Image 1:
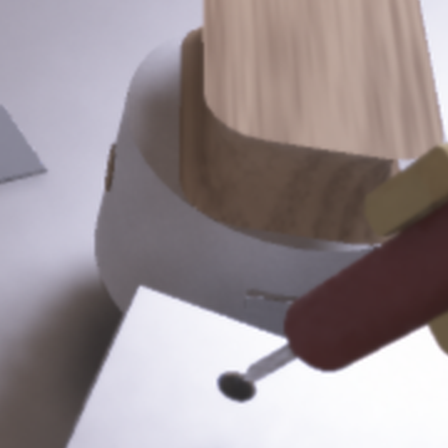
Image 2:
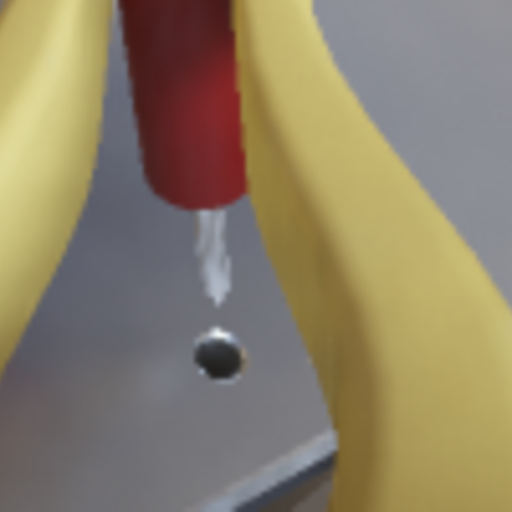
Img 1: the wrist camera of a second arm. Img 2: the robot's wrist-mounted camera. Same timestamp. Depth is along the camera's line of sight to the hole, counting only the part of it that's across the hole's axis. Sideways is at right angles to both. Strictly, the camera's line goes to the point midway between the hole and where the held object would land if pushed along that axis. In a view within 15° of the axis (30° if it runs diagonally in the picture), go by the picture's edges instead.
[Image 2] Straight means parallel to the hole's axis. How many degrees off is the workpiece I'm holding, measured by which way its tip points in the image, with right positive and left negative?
22.7°
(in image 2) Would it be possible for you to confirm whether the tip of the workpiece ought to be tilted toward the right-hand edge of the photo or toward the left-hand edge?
It ought to be tilted toward the left-hand edge.
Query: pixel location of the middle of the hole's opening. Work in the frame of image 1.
[236, 386]
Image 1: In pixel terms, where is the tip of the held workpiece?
[243, 379]
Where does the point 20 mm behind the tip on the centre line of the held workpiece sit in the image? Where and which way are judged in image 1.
[321, 333]
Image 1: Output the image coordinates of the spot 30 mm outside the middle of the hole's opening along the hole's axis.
[300, 214]
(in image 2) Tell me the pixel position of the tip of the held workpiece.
[218, 303]
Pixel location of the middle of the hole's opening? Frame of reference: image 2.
[221, 356]
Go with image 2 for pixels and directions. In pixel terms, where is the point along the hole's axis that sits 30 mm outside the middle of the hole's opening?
[372, 192]
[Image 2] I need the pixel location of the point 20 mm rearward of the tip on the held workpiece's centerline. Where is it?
[201, 165]
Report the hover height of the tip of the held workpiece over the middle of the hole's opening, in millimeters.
5.2
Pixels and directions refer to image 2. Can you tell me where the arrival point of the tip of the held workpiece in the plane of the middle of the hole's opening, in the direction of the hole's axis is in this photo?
[196, 328]
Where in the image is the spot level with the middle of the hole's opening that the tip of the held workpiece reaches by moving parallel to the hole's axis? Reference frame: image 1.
[233, 406]
